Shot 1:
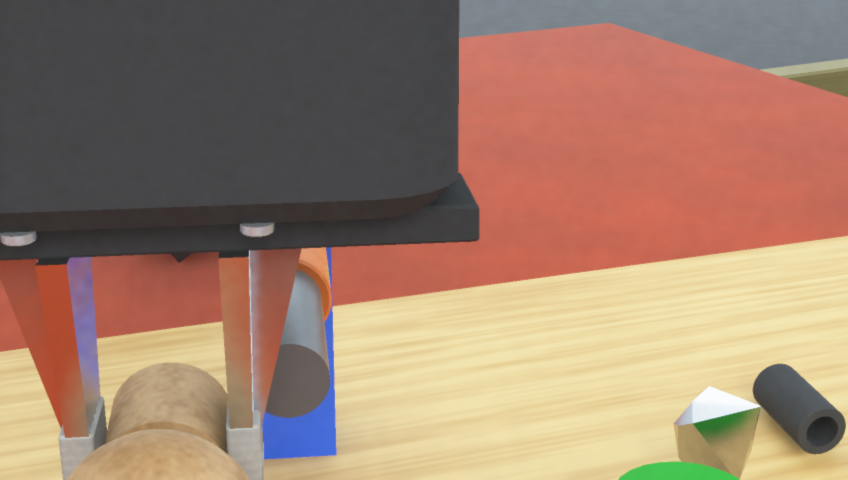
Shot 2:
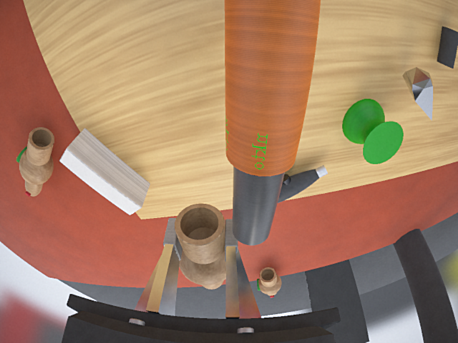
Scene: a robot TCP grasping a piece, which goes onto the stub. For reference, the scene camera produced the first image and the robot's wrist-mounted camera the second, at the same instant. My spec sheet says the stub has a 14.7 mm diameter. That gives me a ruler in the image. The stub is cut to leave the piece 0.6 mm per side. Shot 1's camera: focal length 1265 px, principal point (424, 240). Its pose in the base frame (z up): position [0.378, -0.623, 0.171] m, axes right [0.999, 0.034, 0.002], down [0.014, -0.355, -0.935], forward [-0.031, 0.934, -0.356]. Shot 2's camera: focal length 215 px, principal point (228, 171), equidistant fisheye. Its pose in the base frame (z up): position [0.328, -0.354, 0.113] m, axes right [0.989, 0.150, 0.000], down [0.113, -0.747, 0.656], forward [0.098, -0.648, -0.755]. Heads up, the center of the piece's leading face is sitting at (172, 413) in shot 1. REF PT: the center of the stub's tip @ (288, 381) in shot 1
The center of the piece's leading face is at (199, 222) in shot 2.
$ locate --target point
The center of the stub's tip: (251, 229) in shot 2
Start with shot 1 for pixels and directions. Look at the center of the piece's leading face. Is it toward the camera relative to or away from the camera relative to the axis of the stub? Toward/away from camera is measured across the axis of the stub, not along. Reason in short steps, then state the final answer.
Shot 1: leading end at (172, 413), stub at (288, 381)
Shot 2: leading end at (199, 222), stub at (251, 229)
Let g be the gap along the axis, d the offset away from shot 1's camera, and s the offset to the right in shot 1
s ≈ -20.2 mm
In shot 1 it looks 4.6 mm out along the axis: 0.45 g + 0.89 d + 0.09 s = 4.6
In shot 2 it looks 0.7 mm out along the axis: 0.56 g - 0.8 d - 0.23 s = 0.7
Solving: g = 1.9 mm, d = 6.3 mm
Final answer: Away
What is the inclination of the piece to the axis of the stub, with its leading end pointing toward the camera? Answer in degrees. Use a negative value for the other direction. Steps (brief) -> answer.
Leading end at (172, 413)
10 mm back along its center line: (168, 444)
If it were straight, that would be at (168, 441)
The difference has a component of 2.6 px away from the camera
At about 5.2 px/mm, that's 2.6 / 5.2 = 0.5 mm
Its tail end leans asin(0.5 / 10) = 3° that way, so its leading end points toward the camera
Final answer: 3
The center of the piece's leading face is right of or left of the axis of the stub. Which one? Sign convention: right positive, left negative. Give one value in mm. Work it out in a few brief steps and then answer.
Leading end at (172, 413), stub at (288, 381)
Gap along the axis ≈ 1.8 mm
Pushed straight on, it lands at (172, 408)
Its miss has a component of 114.5 px left
Scale that way ≈ 5.68 px/mm
Offset = 114.5 / 5.68 = 20.2 mm
Final answer: -20.2
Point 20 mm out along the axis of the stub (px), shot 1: (291, 437)
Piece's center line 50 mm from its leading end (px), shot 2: (208, 266)
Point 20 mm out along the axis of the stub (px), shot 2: (247, 252)
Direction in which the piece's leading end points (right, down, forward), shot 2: [0.00, -0.72, -0.69]
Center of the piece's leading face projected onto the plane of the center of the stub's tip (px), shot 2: (198, 220)
